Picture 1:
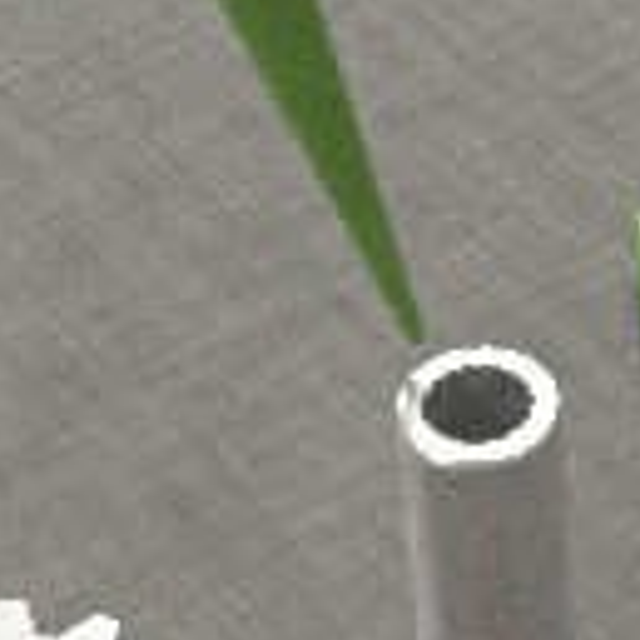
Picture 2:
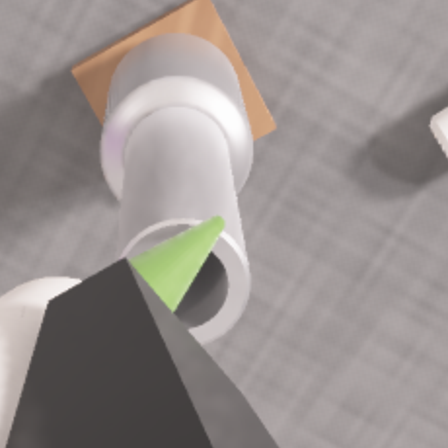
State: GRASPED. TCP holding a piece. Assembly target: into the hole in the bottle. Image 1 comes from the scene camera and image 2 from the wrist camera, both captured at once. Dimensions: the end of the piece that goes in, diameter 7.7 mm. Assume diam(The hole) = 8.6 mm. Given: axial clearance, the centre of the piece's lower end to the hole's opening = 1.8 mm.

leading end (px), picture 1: x=416, y=337
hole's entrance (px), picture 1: x=477, y=403
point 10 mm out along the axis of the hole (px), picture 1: x=468, y=303
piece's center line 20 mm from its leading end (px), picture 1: x=343, y=168
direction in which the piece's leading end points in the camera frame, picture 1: [0.23, 0.64, 0.73]
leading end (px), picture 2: x=216, y=223
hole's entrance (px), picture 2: x=181, y=285
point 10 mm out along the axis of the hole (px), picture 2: x=183, y=322
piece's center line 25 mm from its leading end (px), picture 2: x=154, y=281
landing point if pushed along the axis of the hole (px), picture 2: x=216, y=218
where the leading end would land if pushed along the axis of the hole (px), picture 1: x=418, y=355
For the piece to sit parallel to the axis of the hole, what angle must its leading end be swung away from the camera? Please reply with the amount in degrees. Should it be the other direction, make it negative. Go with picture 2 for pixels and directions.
-7
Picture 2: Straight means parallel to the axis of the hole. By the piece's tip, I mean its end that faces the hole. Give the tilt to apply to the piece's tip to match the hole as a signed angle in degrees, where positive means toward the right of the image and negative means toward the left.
-12°
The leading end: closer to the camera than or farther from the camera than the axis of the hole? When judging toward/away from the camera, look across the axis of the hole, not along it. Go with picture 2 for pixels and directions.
closer
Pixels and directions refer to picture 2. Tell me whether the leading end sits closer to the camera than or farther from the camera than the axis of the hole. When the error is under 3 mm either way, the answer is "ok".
closer
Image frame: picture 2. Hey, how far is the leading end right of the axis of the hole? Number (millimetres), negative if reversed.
3.6
